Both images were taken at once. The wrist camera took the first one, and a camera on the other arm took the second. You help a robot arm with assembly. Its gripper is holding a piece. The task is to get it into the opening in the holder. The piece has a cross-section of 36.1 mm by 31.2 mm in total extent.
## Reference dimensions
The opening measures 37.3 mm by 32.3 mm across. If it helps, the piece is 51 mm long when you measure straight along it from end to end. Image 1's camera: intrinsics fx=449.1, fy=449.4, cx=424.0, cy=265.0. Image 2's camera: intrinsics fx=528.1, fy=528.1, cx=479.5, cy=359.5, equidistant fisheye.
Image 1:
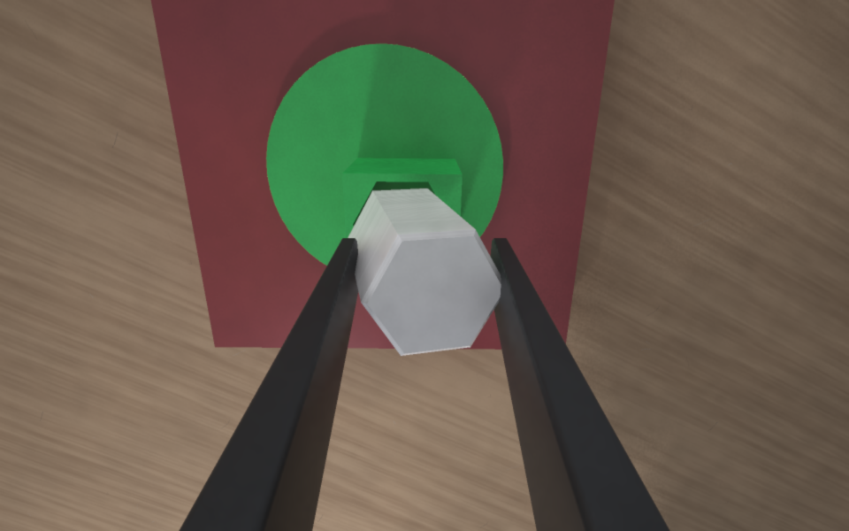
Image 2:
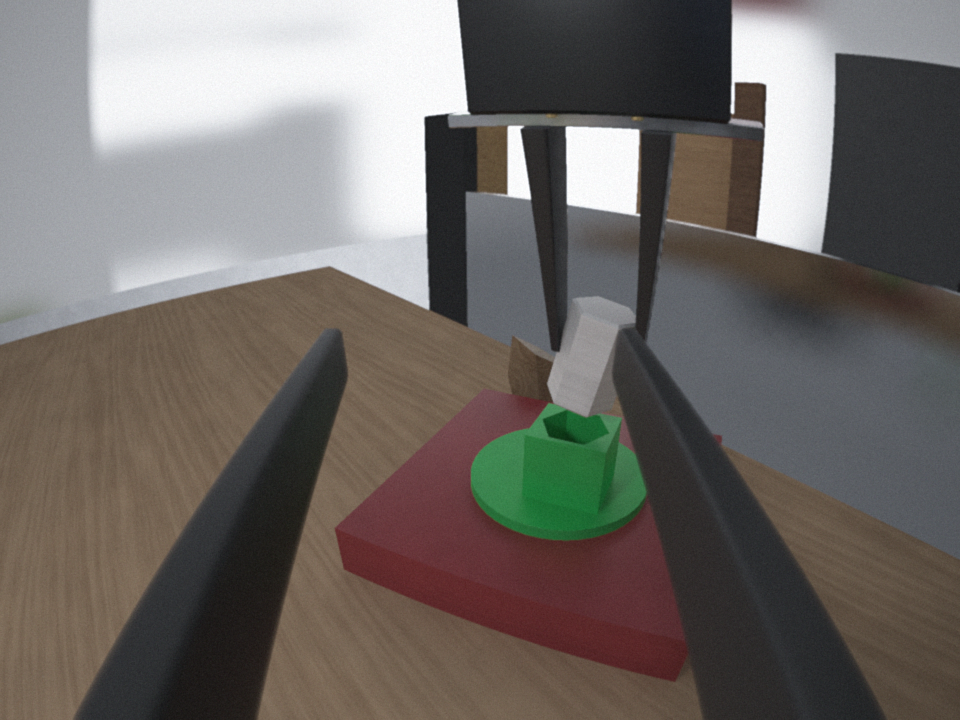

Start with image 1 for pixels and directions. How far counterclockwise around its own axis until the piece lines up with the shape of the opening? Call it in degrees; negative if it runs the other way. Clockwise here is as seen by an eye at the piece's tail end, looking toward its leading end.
-1
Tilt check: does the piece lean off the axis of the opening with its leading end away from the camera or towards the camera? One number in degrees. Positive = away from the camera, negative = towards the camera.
+2
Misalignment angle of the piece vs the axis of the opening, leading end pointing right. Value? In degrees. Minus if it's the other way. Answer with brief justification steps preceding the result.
Leading end at [400, 234]
50 mm back along its center line: [437, 295]
If it were straight, that would be at [390, 298]
The difference has a component of 46.0 px right
At about 4.22 px/mm, that's 46.0 / 4.22 = 10.9 mm
Its tail end leans asin(10.9 / 50) = 13° that way, so its leading end points left
So: -13
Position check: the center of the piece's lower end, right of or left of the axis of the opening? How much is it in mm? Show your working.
Leading end at [400, 234], opening at [402, 225]
Gap along the axis ≈ 15.7 mm
Pushed straight in, it lands at [402, 222]
Its miss has a component of 0.6 px left
Scale that way ≈ 2.69 px/mm
Offset = 0.6 / 2.69 = 0.2 mm
So: 0.2 mm left
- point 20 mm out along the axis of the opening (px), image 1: [400, 241]
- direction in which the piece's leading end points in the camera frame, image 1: [-0.22, -0.35, 0.91]
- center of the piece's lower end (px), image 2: [578, 398]
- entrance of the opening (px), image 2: [575, 426]
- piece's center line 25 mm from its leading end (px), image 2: [592, 356]
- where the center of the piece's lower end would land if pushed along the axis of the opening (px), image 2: [576, 425]
